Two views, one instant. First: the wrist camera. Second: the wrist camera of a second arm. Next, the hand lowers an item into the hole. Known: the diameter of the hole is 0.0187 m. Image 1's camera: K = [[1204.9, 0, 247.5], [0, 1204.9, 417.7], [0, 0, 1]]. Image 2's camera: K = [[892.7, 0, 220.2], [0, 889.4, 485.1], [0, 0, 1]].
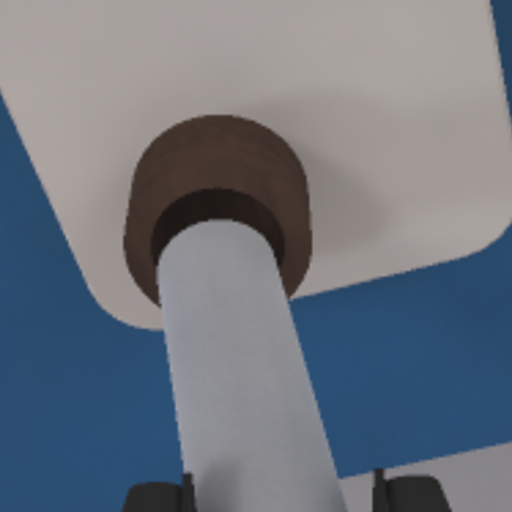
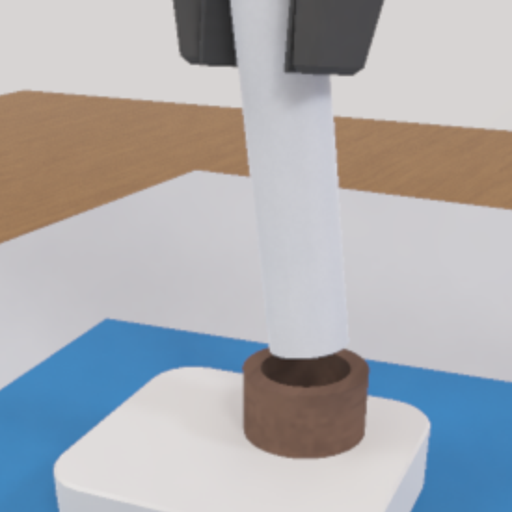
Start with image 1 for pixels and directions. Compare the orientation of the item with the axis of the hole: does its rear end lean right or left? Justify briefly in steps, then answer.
Tip at (216, 272)
30 mm back along its center line: (245, 408)
If it were straight, that would be at (210, 410)
The difference has a component of 34.9 px right
At about 8.55 px/mm, that's 34.9 / 8.55 = 4.1 mm
Its rear end leans asin(4.1 / 30) = 8° that way, so its tip points left
So: Right
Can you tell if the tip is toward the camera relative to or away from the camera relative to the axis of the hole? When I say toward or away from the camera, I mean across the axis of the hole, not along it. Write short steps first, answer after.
Image 1: tip at (216, 272), hole at (217, 248)
Image 2: tip at (308, 344), hole at (305, 367)
Let g be the gap along the axis, d the offset away from image 1's camera, and s the offset to the right in image 1
s ≈ 0.0 mm
In image 1 it looks 3.3 mm out along the axis: 0.52 g + 0.85 d = 3.3
In image 2 it looks 4.7 mm out along the axis: 0.91 g + 0.32 d + 0.27 s = 4.7
Solving: g = 4.8 mm, d = 0.9 mm
So: Away
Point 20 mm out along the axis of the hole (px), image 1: (214, 331)
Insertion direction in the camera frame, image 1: [0.00, -0.63, 0.77]
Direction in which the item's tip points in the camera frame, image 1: [-0.13, -0.62, 0.77]
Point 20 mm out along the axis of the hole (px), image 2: (308, 274)
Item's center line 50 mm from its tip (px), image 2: (284, 80)
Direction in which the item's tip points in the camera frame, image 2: [0.13, 0.88, 0.45]
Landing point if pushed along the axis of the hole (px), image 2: (308, 366)
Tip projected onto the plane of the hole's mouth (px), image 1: (217, 253)
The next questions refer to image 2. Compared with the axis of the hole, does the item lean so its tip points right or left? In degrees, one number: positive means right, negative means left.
6
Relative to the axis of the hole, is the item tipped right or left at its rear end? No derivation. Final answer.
Left
